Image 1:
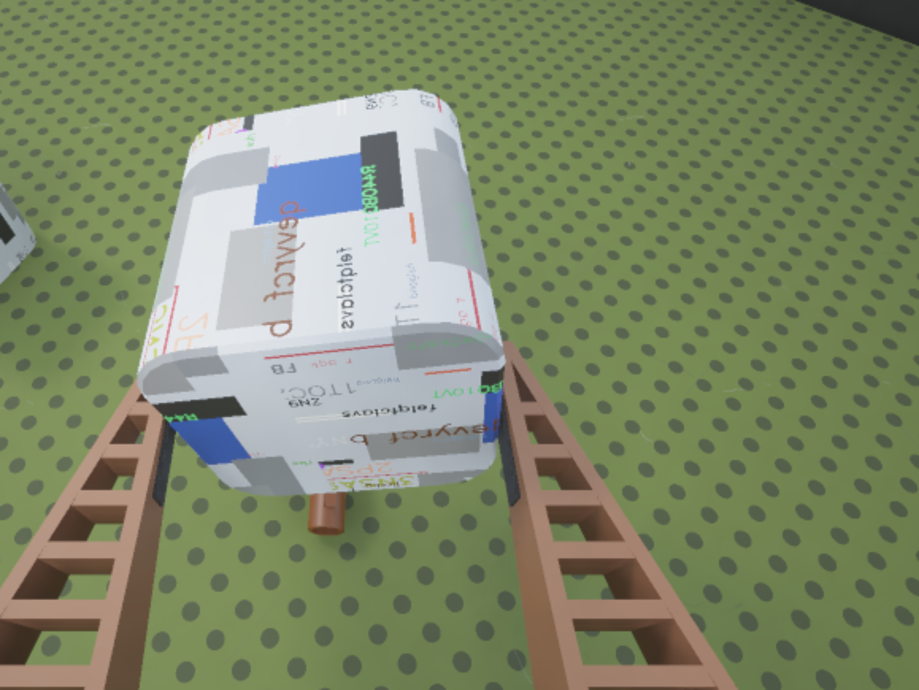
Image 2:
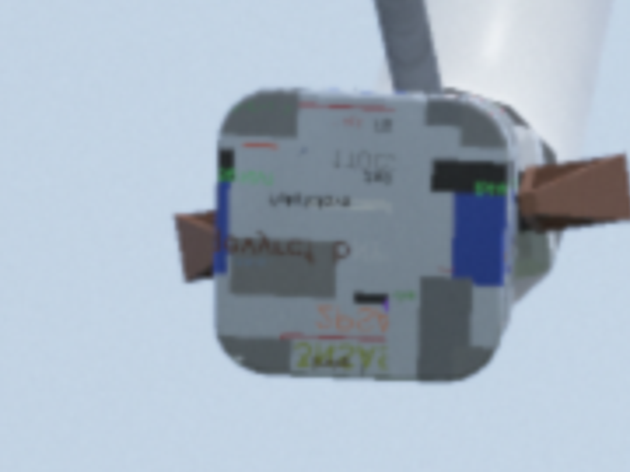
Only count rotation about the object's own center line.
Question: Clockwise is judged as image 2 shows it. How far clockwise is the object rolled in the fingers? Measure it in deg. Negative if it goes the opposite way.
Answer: 10.7
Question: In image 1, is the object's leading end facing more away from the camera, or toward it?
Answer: away
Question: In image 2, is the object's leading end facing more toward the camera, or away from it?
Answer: toward
